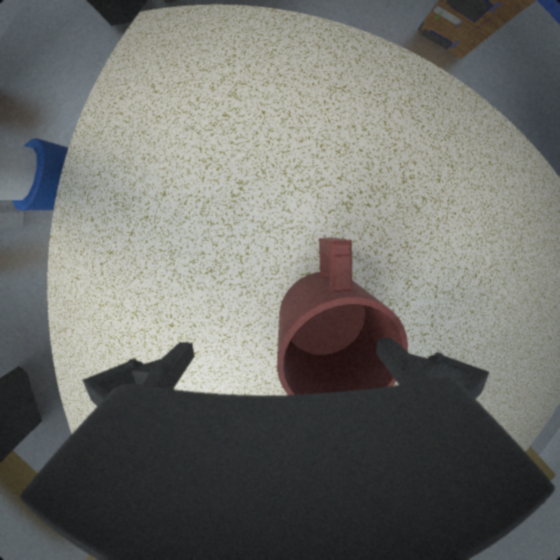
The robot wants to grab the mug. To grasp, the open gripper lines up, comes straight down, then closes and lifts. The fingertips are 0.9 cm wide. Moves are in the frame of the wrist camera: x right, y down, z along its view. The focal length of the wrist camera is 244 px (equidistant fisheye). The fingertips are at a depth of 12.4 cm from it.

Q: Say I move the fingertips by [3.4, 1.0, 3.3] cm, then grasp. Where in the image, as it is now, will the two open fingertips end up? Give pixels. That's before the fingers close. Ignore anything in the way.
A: [260, 353] and [402, 345]

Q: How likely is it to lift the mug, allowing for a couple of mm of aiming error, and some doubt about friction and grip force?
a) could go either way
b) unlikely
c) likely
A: c
